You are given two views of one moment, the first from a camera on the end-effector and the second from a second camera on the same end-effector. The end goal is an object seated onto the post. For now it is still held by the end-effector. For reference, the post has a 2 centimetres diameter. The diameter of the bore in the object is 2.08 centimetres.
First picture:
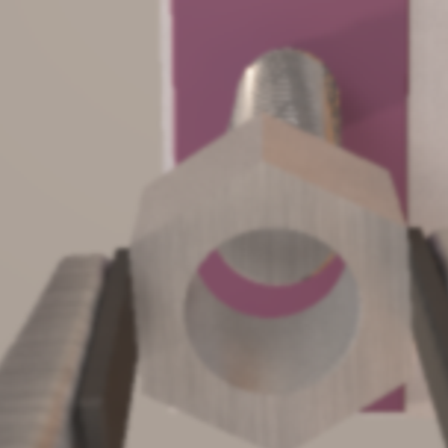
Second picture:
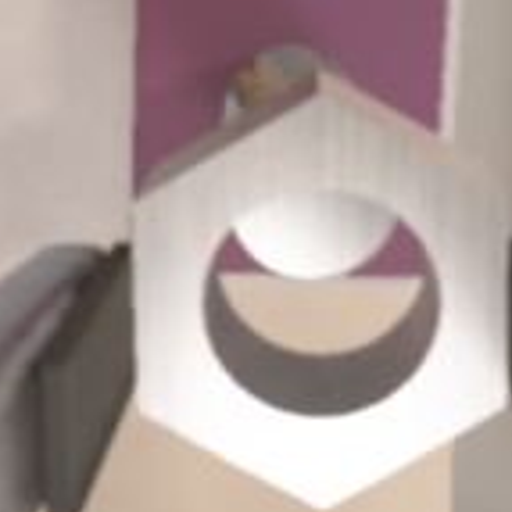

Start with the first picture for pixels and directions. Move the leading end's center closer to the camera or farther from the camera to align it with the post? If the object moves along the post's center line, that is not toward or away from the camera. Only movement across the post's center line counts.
Farther
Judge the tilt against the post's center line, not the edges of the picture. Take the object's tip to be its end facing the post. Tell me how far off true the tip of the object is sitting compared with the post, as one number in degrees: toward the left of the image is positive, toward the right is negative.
3.7°
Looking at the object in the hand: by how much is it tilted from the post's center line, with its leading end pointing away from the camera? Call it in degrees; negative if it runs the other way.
+0.4
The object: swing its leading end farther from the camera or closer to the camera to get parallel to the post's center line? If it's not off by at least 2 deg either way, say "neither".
neither
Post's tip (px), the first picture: (276, 224)
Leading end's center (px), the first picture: (270, 244)
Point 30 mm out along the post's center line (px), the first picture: (265, 338)
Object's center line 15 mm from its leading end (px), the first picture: (272, 303)
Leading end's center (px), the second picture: (321, 253)
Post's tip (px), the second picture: (313, 196)
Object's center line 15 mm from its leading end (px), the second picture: (321, 299)
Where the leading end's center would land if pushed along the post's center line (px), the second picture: (314, 222)
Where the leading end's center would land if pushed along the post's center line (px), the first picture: (274, 205)
